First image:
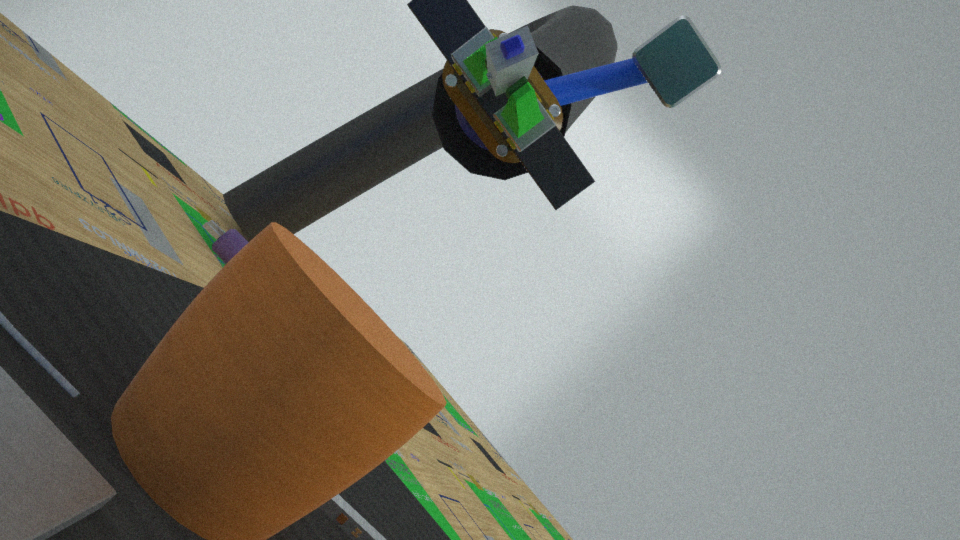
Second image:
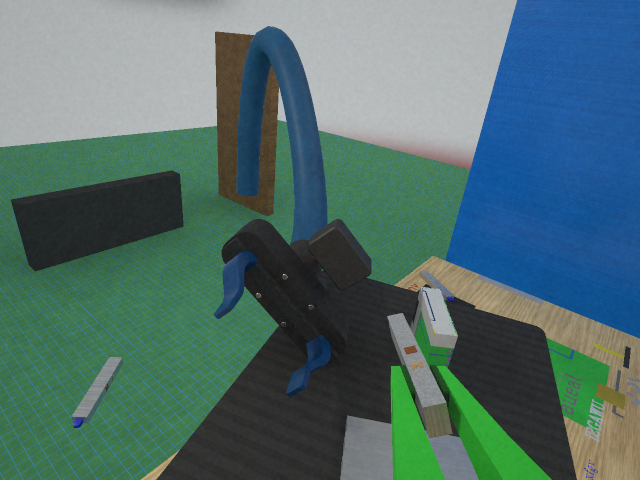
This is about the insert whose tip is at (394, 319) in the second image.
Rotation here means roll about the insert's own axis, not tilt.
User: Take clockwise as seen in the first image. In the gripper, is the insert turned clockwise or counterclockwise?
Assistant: Clockwise
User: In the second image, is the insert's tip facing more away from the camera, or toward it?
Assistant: Away
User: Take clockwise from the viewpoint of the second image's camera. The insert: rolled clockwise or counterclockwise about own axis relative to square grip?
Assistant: Counterclockwise
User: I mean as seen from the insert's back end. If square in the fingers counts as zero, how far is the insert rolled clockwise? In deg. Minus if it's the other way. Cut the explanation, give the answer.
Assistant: -14
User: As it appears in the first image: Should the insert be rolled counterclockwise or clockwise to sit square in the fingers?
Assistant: Counterclockwise
